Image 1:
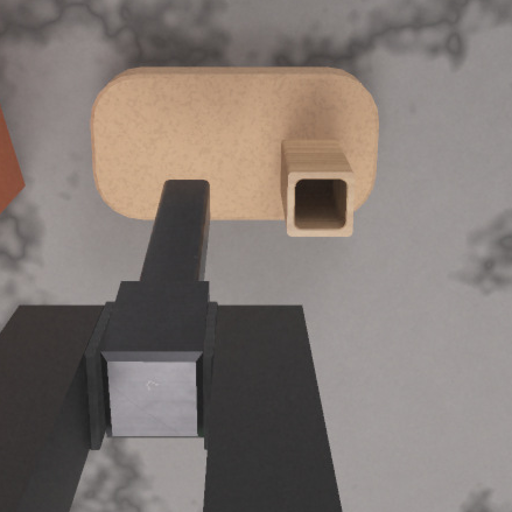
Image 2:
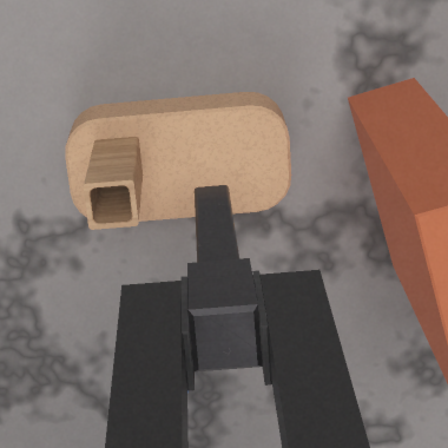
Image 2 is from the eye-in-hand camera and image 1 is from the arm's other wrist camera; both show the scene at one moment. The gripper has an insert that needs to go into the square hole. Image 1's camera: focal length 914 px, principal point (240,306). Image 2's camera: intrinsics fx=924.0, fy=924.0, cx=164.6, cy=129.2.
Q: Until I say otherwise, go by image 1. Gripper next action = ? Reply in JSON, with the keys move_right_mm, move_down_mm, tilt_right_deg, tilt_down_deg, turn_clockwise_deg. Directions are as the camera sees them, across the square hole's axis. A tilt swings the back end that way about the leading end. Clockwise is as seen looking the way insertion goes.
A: {"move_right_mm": 28.7, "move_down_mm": 1.1, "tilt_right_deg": 0, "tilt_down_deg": -4, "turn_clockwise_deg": 0}
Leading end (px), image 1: (187,201)
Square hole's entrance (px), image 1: (320,204)
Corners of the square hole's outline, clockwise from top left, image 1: (295,179), (347,179), (345,229), (294,229)
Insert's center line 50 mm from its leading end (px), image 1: (169,302)
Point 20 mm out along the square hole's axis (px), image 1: (328,231)
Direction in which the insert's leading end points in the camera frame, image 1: [0.00, -0.44, 0.90]
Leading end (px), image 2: (212,202)
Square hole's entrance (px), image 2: (111,205)
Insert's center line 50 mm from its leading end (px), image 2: (219,276)
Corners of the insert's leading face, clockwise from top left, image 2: (193,187), (228,184), (231,217), (196,220)
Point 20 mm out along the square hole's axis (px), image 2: (105,236)
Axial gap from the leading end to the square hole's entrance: 1.6 mm
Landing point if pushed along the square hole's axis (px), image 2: (212,200)
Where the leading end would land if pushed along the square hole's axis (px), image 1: (187,199)
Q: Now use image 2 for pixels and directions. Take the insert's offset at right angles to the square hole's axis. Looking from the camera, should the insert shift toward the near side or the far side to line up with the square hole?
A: Far side
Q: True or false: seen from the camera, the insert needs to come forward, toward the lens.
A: False
